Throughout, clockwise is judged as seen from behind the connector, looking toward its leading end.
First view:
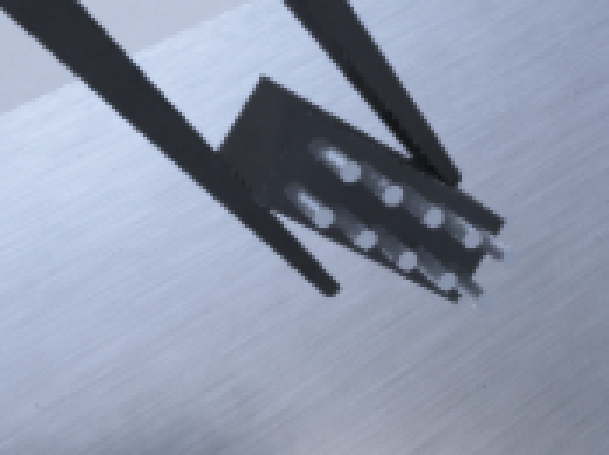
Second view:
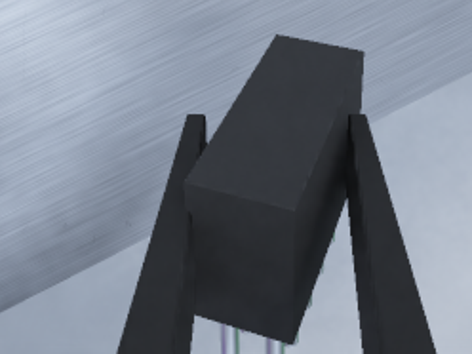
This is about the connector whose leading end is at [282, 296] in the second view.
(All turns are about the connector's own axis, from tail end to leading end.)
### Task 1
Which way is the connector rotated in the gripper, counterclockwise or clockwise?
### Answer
Clockwise

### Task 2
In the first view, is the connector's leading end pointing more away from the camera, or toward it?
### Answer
Toward

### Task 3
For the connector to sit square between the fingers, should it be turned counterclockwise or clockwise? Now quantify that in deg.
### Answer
Counterclockwise, 19°
